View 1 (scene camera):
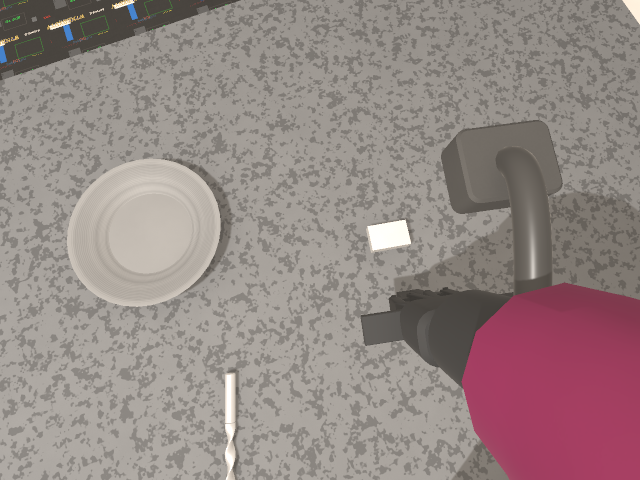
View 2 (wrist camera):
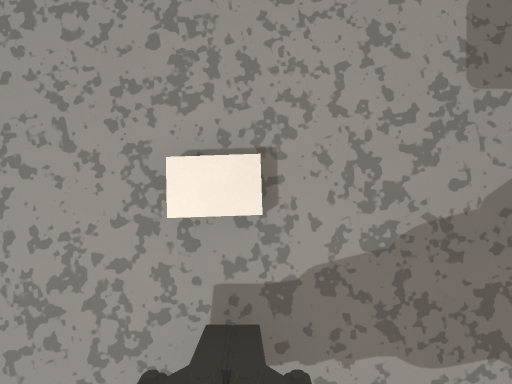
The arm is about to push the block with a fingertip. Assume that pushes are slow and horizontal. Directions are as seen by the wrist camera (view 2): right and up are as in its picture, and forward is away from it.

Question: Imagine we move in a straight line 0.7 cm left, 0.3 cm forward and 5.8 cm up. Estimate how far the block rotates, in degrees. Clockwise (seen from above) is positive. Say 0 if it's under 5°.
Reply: 0
